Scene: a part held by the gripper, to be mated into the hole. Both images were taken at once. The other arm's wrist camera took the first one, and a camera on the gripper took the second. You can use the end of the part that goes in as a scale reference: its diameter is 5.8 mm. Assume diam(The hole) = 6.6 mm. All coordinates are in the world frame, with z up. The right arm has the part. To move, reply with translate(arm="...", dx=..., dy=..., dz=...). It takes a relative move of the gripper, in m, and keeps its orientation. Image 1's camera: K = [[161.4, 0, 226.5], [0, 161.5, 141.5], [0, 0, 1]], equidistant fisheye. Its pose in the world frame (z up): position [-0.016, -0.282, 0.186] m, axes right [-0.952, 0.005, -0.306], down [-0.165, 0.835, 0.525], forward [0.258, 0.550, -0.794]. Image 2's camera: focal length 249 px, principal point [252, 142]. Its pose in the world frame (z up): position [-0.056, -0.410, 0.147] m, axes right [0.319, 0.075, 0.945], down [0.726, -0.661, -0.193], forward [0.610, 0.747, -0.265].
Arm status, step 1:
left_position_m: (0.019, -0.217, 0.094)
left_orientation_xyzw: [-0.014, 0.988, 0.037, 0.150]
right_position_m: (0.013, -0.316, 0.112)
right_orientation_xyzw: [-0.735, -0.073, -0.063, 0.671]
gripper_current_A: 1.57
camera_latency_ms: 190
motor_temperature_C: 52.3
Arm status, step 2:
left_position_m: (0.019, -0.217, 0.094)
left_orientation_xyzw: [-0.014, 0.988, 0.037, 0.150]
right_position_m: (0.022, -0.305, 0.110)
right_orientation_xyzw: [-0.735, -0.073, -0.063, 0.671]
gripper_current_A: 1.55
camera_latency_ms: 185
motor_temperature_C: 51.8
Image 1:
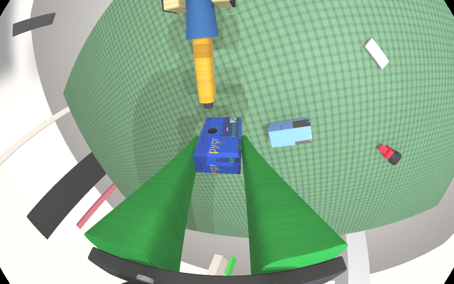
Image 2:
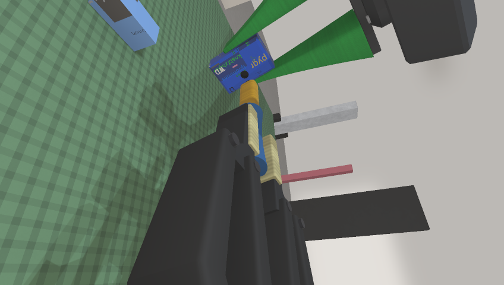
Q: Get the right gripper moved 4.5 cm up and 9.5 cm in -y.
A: translate(arm="right", dx=0.000, dy=-0.095, dz=0.045)
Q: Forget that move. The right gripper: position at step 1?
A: (0.013, -0.316, 0.112)
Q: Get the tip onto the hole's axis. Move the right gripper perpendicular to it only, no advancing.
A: translate(arm="right", dx=0.001, dy=0.000, dz=-0.004)
